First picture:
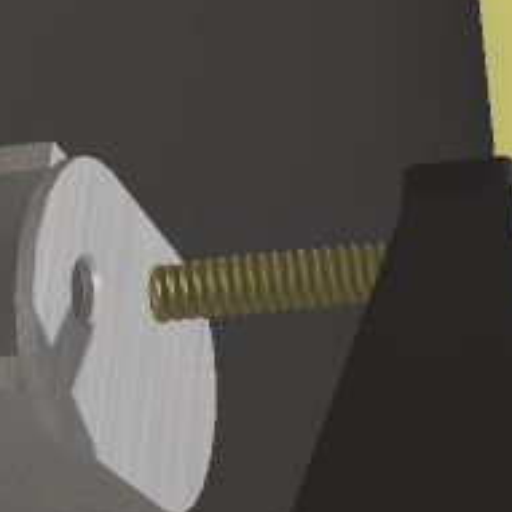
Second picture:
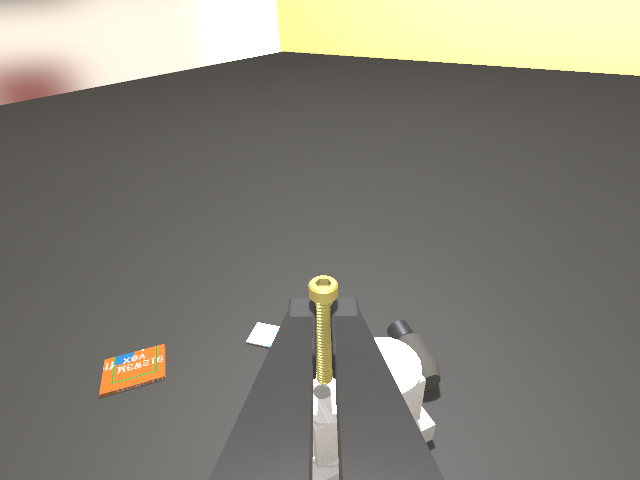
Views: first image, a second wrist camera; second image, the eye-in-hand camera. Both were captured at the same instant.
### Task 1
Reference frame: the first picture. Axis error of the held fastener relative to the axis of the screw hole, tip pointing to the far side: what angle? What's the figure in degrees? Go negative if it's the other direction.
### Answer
-2
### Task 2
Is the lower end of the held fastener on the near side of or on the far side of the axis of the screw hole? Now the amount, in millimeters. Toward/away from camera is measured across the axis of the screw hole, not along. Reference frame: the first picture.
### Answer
0.8 mm to the far side
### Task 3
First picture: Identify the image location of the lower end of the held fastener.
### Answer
(157, 293)
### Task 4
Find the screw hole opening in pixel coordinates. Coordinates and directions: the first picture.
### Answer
(86, 290)
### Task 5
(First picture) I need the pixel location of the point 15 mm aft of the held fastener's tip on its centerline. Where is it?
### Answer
(305, 279)
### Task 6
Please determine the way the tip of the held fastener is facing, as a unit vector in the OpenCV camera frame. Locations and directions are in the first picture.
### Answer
[-0.99, 0.11, 0.06]
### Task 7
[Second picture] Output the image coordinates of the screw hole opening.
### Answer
(322, 390)
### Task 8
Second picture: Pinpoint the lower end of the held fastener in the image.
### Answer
(324, 378)
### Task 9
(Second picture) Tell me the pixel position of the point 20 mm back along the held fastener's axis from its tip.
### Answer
(324, 339)
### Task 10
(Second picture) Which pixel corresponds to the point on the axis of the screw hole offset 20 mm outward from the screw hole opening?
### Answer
(319, 354)
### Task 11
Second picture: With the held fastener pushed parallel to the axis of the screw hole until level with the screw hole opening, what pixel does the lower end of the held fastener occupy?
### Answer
(325, 390)
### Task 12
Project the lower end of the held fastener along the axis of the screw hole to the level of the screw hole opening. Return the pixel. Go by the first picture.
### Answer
(90, 300)
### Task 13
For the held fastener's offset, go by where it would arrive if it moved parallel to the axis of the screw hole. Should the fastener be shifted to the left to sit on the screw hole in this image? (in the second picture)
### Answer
Yes
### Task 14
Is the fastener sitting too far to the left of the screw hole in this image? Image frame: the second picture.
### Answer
No
